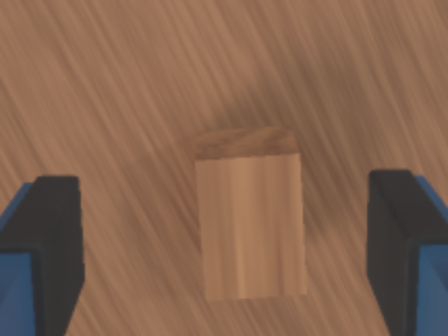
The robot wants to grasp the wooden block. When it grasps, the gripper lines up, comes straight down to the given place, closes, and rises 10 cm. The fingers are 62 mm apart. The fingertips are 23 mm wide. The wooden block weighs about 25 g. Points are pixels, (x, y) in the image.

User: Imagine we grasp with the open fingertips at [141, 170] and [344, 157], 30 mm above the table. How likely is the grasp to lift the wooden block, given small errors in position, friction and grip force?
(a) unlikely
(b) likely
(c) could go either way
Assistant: a
